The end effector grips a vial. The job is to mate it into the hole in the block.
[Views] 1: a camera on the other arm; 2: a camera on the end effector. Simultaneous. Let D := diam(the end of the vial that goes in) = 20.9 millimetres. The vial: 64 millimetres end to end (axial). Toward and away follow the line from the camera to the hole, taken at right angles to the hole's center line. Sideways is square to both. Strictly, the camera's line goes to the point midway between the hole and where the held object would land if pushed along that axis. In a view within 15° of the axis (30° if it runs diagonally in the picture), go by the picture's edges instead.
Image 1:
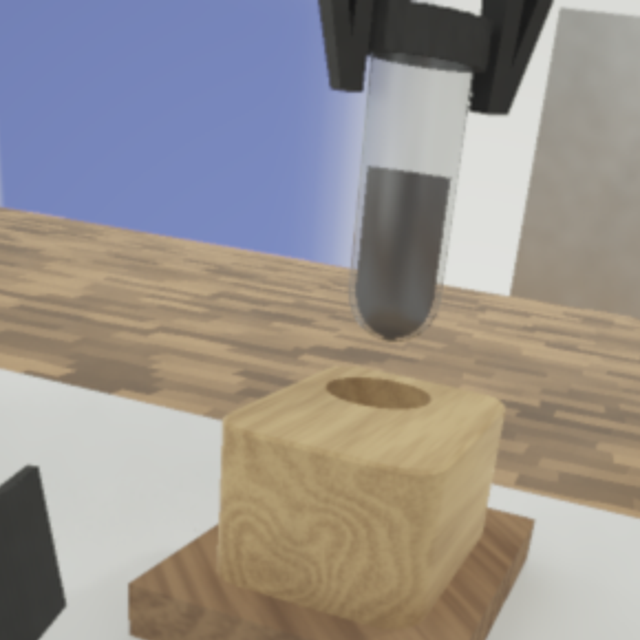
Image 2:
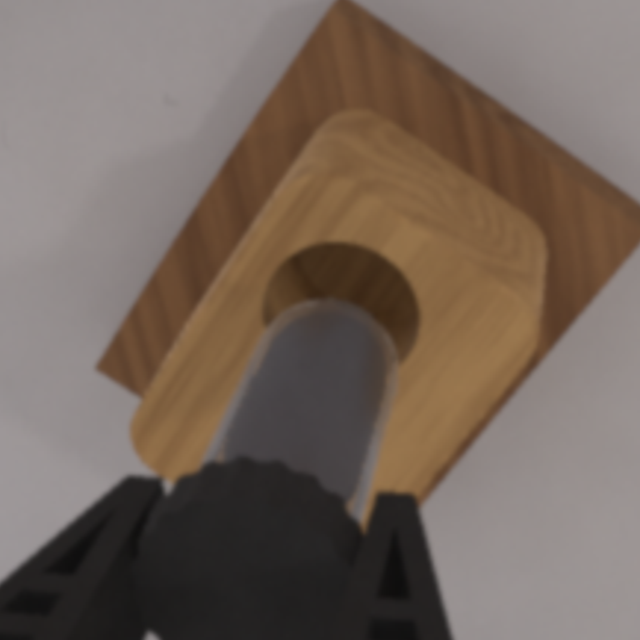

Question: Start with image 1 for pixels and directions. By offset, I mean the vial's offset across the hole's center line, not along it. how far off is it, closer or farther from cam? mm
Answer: farther, 1.8 mm
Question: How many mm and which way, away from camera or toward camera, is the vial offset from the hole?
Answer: 1.8 mm away from the camera.
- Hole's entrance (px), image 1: x=378, y=392
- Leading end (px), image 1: x=389, y=340
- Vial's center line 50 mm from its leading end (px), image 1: x=418, y=95
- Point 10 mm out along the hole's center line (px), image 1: x=383, y=349
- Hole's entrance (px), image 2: x=340, y=316
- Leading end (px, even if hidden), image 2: x=336, y=341
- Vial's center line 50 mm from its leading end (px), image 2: x=268, y=527
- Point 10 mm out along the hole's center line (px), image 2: x=329, y=344
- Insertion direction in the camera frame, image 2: [0.00, -0.52, 0.86]
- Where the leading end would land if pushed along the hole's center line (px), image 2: x=349, y=308
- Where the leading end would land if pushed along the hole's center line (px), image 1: x=383, y=390
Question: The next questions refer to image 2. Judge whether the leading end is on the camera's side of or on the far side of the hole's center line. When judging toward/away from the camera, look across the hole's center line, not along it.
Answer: Camera's side
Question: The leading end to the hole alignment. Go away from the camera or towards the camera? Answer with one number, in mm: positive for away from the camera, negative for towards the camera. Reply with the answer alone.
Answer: 1.9
